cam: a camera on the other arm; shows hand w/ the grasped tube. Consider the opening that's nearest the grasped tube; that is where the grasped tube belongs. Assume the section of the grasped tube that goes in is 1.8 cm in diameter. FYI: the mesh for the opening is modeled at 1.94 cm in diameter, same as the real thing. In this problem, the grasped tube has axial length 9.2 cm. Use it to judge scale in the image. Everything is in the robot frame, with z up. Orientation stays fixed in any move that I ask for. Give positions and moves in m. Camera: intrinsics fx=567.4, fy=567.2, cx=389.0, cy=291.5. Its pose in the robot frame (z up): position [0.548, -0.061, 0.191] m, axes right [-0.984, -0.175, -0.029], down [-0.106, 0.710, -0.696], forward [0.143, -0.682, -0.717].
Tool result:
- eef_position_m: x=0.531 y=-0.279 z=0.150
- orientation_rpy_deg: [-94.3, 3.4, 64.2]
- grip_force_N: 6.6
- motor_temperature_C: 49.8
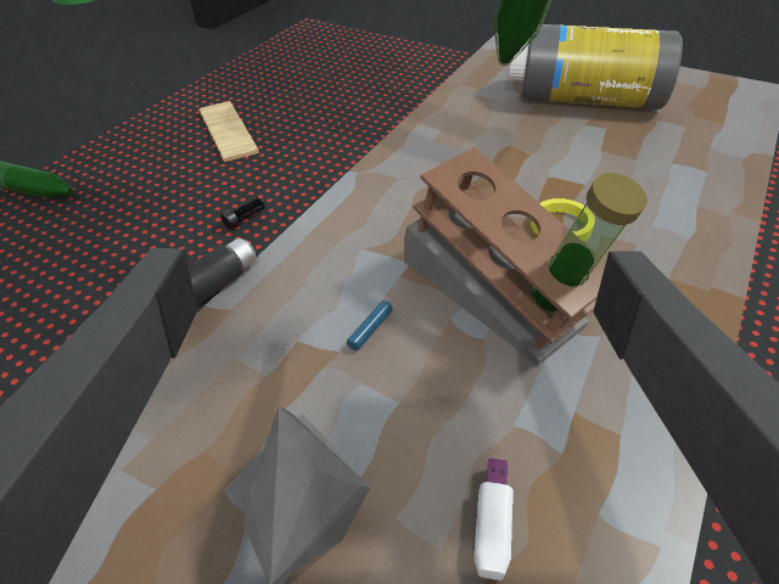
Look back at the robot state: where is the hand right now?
x=0.531 y=-0.279 z=0.150
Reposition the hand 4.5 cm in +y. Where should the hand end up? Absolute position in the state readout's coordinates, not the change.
x=0.531 y=-0.234 z=0.150
